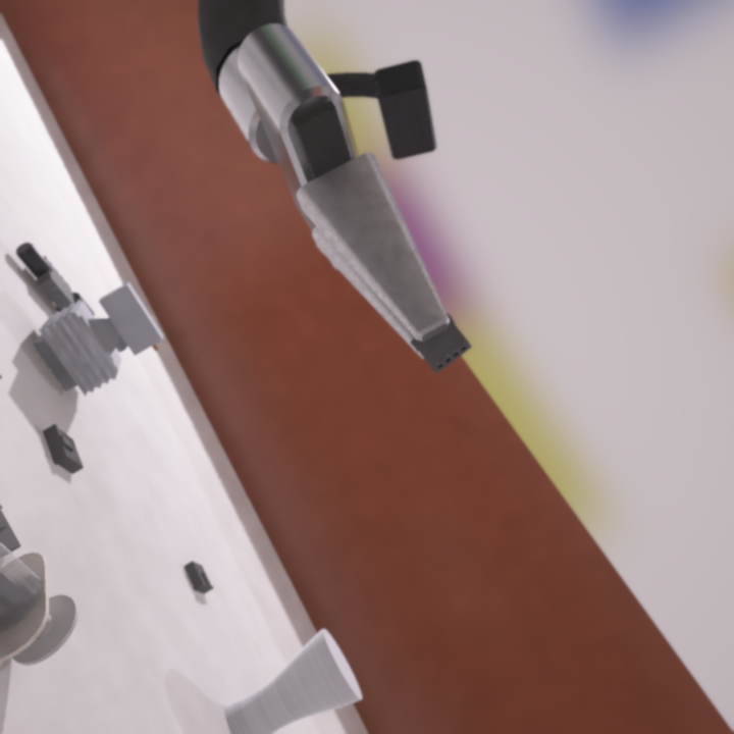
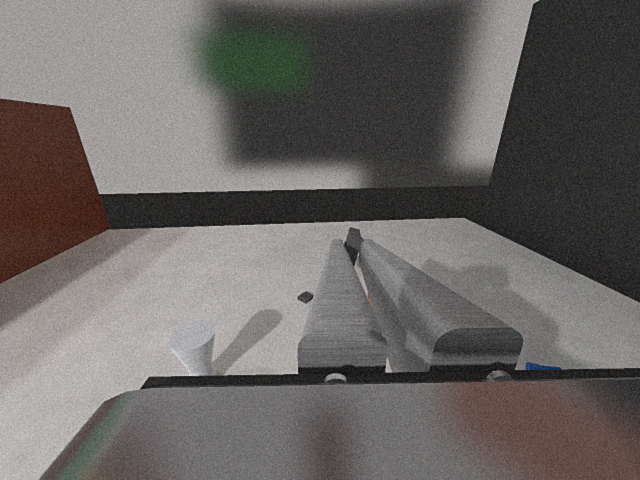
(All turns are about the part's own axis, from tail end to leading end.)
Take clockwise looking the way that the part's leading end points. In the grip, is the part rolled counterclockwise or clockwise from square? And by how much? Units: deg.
12.4° clockwise
